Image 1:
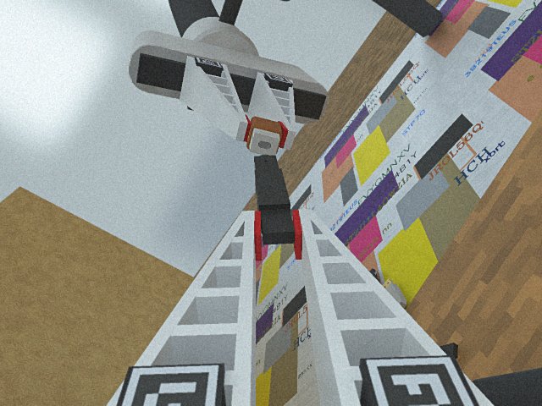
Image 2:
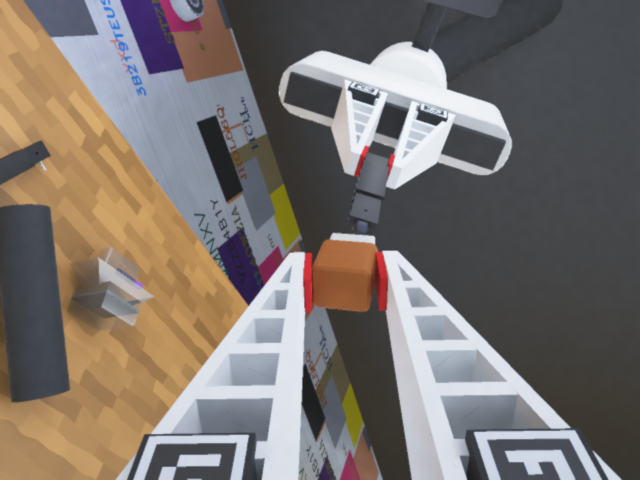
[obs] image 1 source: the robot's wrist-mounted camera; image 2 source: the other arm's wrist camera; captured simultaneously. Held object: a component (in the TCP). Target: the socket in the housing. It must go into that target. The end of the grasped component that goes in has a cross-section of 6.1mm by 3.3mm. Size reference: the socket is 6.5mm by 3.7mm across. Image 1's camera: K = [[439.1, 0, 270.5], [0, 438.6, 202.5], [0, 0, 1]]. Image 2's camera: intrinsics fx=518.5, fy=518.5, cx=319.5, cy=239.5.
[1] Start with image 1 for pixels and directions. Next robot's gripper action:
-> Tilt the component's tail end 2 deg left, pivoting on its tip. Roll it 16 deg clockwise, as seen from its tail end. Move the component 1 mm right and 1 mm closer to the camera. Then guide it straight in.
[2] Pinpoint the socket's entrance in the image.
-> (264, 145)
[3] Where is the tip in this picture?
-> (264, 156)
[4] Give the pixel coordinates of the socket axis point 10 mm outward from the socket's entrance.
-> (265, 151)
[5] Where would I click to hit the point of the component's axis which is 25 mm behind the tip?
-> (268, 177)
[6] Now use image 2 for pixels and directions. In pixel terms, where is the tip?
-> (360, 233)
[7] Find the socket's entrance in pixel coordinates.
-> (353, 249)
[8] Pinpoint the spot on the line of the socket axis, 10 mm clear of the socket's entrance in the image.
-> (358, 234)
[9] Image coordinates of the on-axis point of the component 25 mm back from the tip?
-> (366, 203)
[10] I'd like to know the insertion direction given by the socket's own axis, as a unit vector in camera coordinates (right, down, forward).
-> [-0.21, 0.46, -0.86]
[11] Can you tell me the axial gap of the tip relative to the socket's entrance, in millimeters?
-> 13
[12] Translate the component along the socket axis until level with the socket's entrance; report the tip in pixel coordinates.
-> (354, 252)
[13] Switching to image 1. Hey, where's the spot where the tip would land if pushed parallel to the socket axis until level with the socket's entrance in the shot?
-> (263, 146)
